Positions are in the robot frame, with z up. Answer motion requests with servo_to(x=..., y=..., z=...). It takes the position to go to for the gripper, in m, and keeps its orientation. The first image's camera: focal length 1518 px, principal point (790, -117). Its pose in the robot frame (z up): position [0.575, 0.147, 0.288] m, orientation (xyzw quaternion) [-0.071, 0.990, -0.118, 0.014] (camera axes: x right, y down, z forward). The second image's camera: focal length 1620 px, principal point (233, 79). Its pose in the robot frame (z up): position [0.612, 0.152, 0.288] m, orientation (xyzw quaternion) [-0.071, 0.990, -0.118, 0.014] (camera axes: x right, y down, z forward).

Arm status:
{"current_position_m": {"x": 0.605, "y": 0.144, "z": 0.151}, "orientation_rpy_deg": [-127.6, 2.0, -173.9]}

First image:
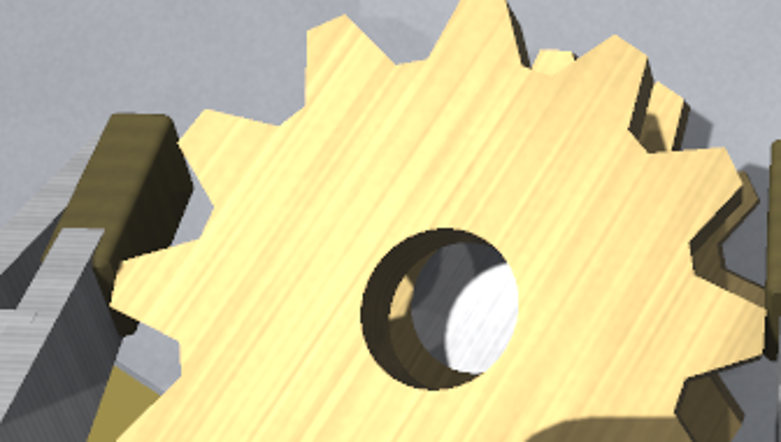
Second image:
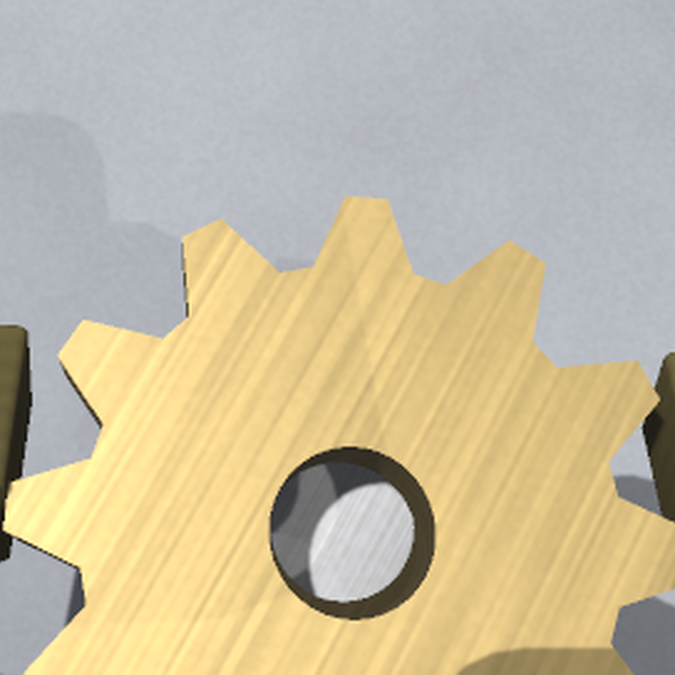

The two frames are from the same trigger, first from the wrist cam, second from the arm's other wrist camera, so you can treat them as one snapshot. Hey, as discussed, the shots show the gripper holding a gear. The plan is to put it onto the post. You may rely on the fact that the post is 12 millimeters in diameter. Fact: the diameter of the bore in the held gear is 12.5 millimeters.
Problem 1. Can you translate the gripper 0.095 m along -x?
servo_to(x=0.510, y=0.144, z=0.151)
